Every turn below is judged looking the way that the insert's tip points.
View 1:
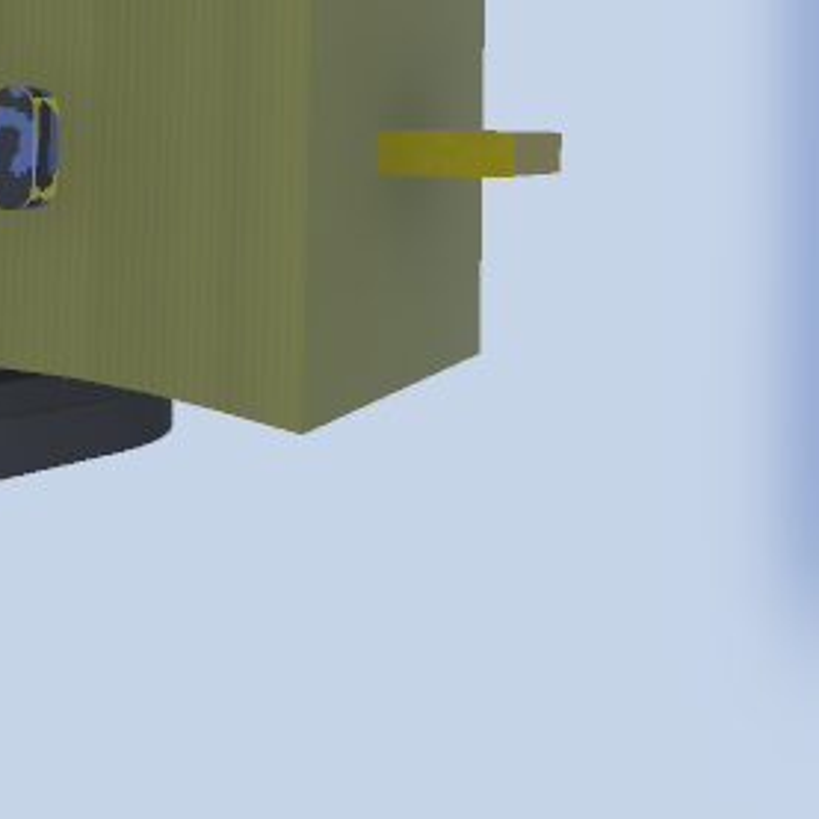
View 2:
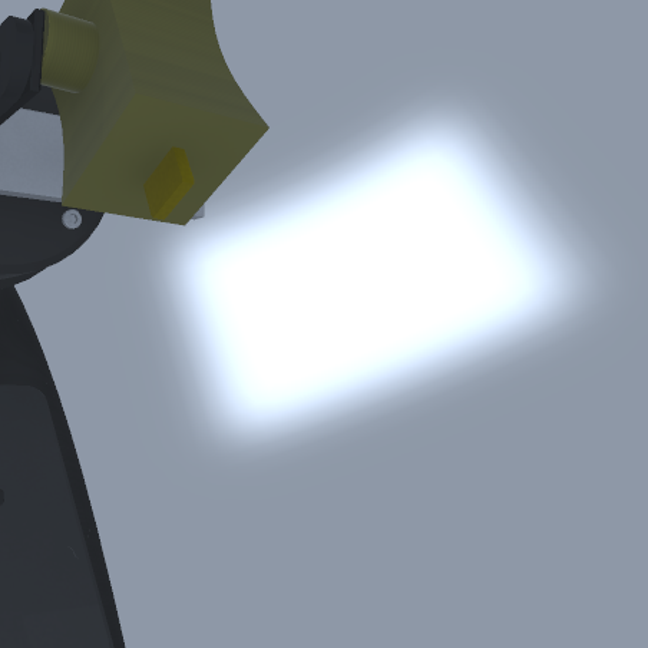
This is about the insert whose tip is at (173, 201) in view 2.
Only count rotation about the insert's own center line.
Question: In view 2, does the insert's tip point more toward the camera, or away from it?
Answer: Toward
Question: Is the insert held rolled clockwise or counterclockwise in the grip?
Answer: Counterclockwise
